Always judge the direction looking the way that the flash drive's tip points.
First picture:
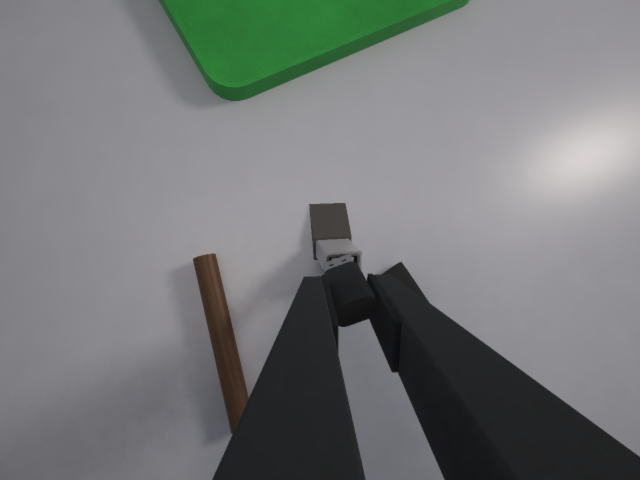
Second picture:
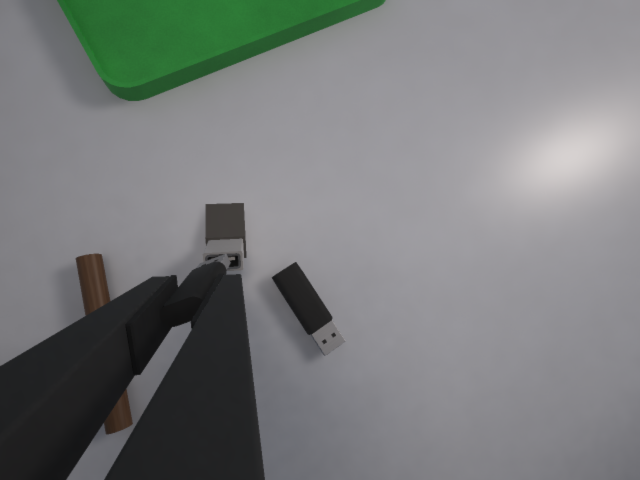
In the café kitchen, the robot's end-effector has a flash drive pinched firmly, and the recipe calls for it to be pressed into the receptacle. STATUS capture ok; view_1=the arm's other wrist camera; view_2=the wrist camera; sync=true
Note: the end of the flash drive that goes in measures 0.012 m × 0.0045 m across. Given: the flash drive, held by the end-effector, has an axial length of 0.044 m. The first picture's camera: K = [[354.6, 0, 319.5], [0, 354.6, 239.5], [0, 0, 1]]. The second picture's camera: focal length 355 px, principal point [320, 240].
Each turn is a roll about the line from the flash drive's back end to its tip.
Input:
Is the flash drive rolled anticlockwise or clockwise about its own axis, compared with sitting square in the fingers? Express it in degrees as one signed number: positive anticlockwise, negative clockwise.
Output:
20
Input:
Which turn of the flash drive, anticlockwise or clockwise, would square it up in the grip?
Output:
Clockwise
